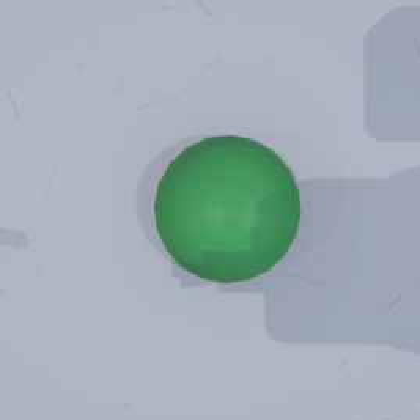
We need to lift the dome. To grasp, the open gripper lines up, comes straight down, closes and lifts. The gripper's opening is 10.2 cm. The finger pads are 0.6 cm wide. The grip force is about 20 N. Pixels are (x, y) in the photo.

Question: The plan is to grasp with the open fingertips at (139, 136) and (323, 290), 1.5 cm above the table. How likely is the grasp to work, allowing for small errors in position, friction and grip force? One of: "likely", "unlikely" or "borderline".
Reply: borderline
